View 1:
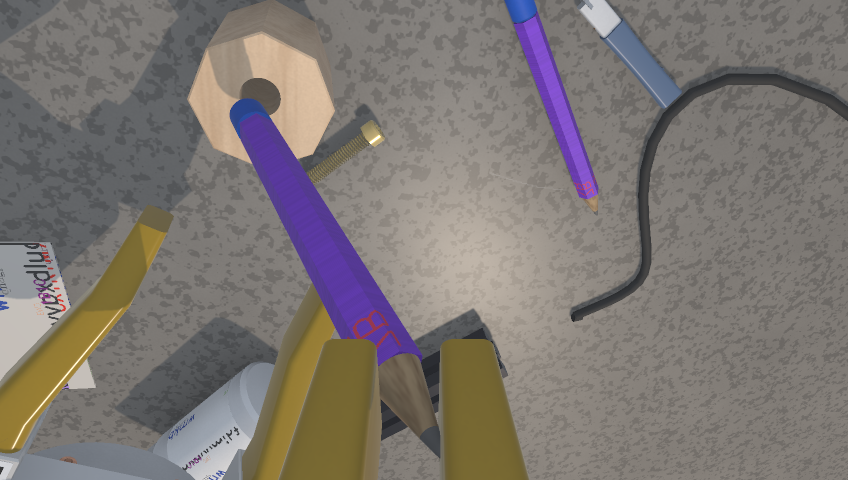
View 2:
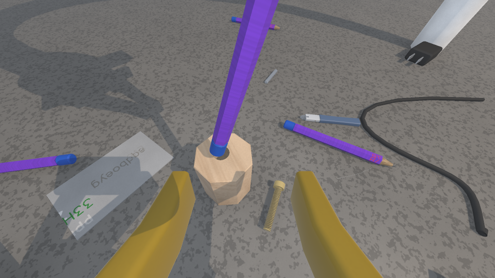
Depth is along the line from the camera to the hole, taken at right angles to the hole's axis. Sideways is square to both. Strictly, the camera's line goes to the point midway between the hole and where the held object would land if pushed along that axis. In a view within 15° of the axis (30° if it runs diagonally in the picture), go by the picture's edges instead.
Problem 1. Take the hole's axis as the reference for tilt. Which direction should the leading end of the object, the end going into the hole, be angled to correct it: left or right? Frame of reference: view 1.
right
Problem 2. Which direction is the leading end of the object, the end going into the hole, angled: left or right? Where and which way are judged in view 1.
left
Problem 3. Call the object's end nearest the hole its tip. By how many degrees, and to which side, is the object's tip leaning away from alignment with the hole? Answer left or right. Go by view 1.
18 degrees, left
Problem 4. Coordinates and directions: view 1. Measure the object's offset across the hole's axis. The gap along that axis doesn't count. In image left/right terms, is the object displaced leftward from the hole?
Yes
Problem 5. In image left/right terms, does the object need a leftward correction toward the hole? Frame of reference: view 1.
No
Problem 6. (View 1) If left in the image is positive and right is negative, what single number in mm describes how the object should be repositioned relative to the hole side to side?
-2 mm
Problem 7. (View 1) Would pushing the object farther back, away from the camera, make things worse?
Yes
